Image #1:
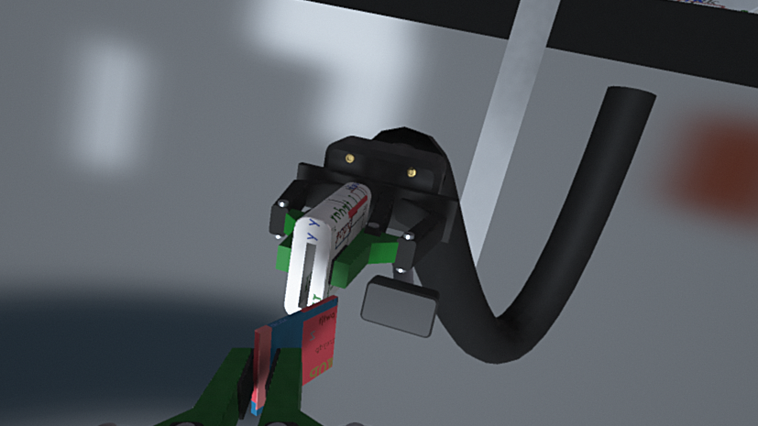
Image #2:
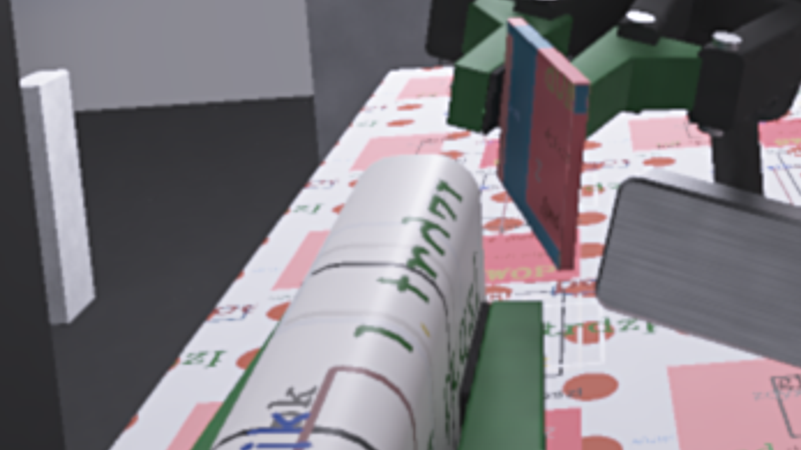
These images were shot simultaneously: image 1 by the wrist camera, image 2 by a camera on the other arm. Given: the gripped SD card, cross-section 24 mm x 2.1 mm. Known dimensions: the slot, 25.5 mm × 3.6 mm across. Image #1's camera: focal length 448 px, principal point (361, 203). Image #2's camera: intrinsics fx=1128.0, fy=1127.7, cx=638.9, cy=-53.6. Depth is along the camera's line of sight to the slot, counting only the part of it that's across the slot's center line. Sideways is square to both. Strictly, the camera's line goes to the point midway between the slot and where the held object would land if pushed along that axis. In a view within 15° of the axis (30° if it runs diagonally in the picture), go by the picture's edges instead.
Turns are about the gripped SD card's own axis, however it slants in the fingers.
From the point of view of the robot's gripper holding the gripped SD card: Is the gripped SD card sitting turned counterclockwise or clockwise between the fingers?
Clockwise
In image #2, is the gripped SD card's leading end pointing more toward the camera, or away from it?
Toward
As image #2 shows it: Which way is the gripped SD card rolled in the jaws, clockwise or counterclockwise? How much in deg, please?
Counterclockwise, 6°
